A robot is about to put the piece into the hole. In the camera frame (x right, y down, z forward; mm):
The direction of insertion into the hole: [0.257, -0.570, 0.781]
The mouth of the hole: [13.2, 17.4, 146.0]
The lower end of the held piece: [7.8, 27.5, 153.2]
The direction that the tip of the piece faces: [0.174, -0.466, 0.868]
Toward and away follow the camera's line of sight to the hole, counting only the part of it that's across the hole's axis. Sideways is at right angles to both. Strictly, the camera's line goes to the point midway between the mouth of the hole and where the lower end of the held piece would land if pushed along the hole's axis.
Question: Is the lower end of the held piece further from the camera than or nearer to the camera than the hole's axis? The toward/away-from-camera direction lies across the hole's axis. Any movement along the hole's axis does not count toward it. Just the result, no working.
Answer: further
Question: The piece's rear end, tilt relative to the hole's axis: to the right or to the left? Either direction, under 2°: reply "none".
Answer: right
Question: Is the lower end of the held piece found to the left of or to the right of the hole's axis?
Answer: left
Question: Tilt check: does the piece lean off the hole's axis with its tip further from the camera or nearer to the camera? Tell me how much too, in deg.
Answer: 8° further
